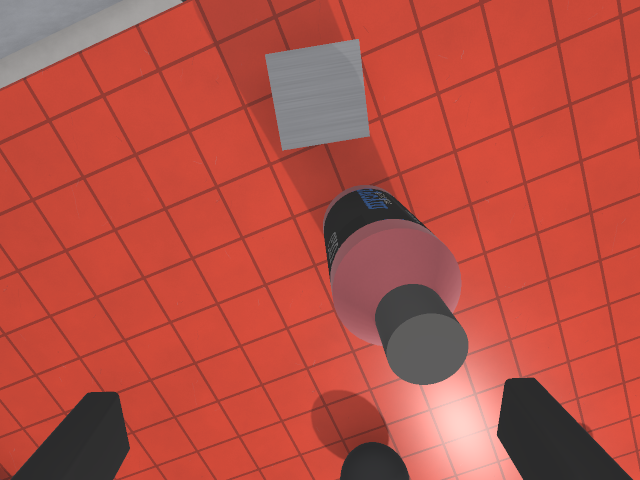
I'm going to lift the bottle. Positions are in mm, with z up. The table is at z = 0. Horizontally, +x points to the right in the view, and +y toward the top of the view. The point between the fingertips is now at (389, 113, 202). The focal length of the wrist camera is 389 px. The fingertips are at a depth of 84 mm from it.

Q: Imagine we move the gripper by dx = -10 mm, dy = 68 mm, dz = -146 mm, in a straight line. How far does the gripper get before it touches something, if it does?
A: All the way

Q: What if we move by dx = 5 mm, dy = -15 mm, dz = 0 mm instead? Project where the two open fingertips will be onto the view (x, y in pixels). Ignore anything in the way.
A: (159, 476) and (514, 462)

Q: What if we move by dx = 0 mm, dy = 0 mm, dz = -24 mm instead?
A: (164, 355) and (458, 345)
